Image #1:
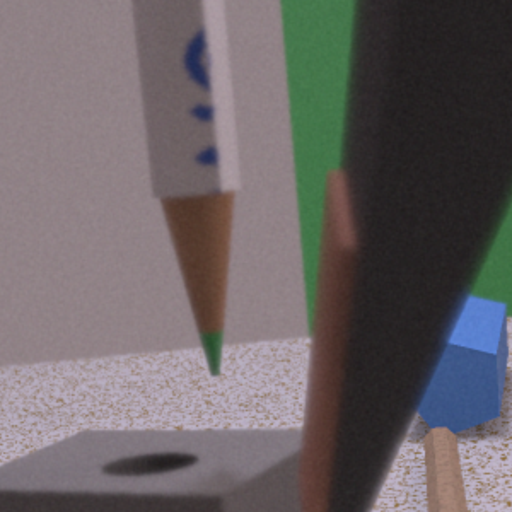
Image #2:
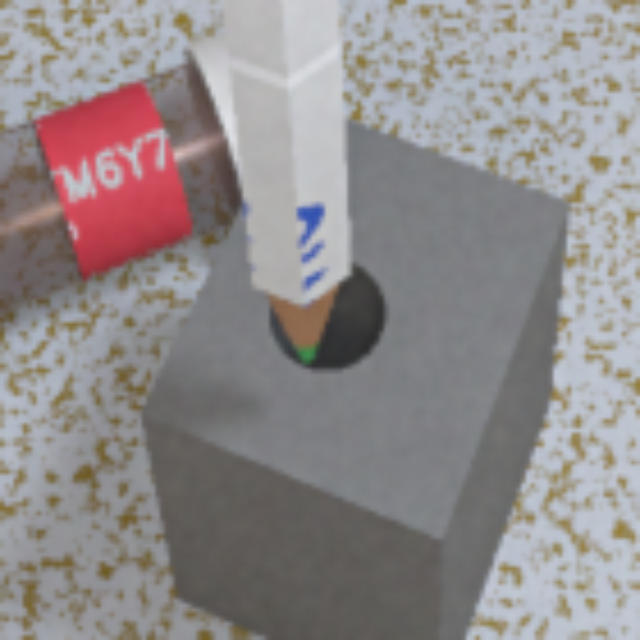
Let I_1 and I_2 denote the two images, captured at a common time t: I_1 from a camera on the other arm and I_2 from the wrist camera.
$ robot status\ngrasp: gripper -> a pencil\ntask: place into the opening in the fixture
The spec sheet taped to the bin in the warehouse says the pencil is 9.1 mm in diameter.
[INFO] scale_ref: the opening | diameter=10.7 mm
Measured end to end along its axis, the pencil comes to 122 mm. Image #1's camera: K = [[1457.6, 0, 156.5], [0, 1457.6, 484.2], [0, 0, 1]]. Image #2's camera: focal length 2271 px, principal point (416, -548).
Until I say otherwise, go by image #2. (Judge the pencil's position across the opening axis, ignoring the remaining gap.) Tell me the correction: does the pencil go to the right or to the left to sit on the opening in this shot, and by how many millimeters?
To the right, 2.1 millimeters

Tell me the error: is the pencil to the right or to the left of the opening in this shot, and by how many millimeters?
To the left, 2.1 millimeters

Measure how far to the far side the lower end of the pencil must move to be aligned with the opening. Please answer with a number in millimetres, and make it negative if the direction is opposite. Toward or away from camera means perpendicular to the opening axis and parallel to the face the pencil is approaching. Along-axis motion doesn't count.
8.0

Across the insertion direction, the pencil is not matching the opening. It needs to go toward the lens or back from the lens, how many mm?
Back from the lens, 8.0 mm.
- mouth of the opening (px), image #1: (150, 464)
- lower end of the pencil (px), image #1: (215, 375)
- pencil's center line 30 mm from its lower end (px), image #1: (185, 82)
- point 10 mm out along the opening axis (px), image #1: (139, 373)
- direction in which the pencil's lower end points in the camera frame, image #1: [0.11, 0.97, 0.23]
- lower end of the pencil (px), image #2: (306, 357)
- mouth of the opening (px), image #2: (327, 313)
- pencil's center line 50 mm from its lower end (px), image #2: (283, 45)
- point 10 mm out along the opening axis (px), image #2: (324, 262)
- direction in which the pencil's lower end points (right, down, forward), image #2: [0.00, 0.72, 0.70]
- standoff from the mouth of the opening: 9.2 mm
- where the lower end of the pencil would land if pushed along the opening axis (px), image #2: (310, 403)
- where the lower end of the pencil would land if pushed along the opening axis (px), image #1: (224, 460)
